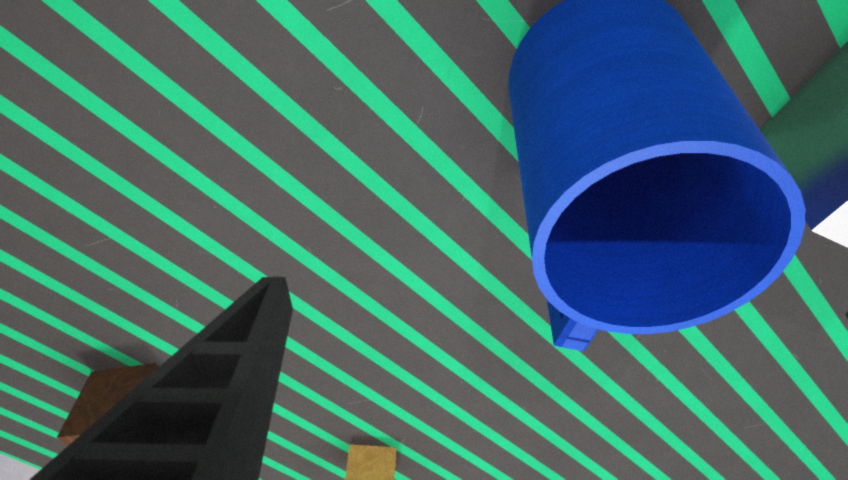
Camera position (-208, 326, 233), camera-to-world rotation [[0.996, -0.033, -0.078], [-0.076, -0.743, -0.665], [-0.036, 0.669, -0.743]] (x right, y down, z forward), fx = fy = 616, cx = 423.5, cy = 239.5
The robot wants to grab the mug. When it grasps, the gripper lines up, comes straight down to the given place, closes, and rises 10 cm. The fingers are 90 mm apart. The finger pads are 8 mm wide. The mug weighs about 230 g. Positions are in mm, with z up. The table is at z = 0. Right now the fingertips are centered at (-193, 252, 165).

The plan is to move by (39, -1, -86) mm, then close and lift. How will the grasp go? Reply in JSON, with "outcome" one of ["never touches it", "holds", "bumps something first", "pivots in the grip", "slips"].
{"outcome": "never touches it"}

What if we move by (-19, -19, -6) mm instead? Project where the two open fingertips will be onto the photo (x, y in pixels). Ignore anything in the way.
(220, 343) and (693, 349)

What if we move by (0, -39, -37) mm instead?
(353, 294) and (719, 297)

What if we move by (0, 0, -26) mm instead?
(315, 195) and (788, 196)

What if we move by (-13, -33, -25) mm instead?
(287, 312) and (683, 317)

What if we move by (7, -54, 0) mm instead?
(374, 460) and (790, 469)

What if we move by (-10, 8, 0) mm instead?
(216, 258) and (808, 263)
